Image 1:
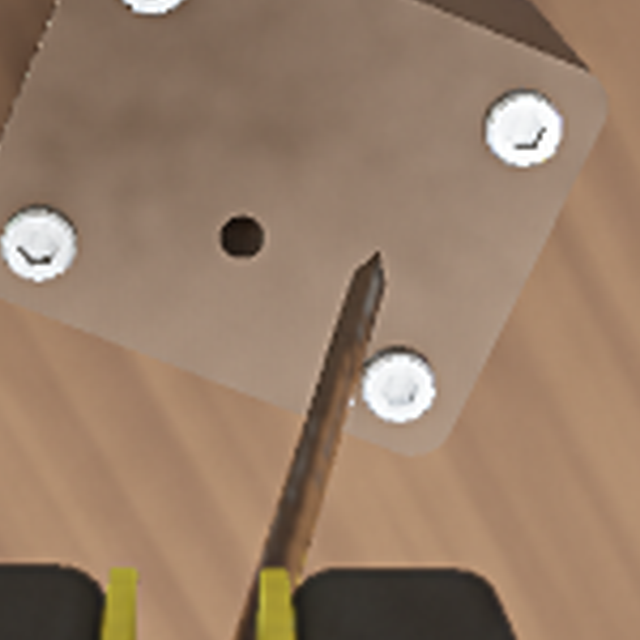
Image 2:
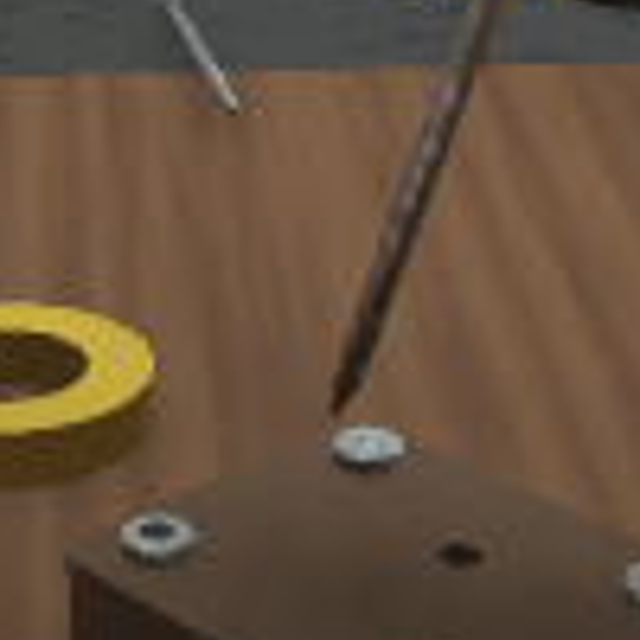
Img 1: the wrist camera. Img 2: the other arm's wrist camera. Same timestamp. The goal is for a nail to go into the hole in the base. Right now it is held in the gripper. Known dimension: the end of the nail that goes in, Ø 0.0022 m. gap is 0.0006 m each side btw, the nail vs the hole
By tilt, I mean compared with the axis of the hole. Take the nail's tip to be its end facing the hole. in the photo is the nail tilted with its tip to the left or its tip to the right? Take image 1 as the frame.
right

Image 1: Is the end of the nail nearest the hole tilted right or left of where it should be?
right

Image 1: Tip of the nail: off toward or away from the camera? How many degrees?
Toward, 8°

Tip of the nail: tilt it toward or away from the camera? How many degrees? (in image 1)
Away, 8°

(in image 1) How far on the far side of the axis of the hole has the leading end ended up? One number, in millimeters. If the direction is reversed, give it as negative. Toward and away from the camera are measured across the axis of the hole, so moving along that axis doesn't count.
-1.9

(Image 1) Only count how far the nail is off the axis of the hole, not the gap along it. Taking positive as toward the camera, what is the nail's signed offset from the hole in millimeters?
+1.9 mm
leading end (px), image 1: [377, 253]
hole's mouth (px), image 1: [242, 237]
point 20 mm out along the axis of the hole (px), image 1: [249, 368]
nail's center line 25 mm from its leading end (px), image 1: [294, 520]
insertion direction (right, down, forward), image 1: [0.00, -0.20, 0.98]
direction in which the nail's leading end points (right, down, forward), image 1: [0.27, -0.36, 0.89]
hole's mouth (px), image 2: [459, 555]
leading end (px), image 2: [331, 419]
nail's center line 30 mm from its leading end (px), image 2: [474, 35]
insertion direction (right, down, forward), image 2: [0.02, 0.95, 0.32]
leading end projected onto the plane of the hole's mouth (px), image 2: [330, 550]
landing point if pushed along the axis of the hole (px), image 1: [361, 195]

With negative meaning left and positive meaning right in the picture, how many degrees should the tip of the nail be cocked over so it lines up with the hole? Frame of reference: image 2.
18°

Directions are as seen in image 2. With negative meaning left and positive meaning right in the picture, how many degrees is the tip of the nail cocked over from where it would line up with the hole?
-18°
